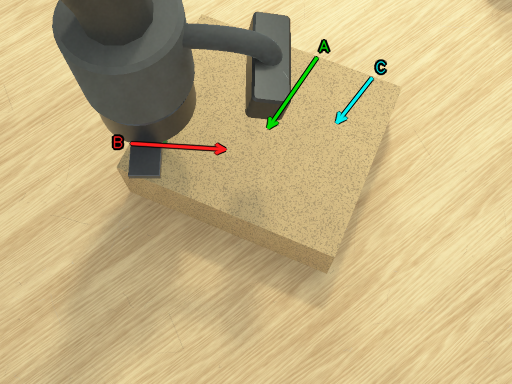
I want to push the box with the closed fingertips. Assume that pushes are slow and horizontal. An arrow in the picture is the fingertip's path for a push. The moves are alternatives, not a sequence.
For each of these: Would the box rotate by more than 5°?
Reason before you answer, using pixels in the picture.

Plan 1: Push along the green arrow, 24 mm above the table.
Center of mass: [262, 140]
Path: [316, 58] to [268, 127]
Looking along the push, its line passes 3 mm right of the center of mass.
That leaves almost no lever to turn it.
Answer: No

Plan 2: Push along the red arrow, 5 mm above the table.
Center of mass: [262, 140]
Path: [131, 143] to [224, 149]
The line of the push goes through the center of mass.
That leaves almost no lever to turn it.
Answer: No
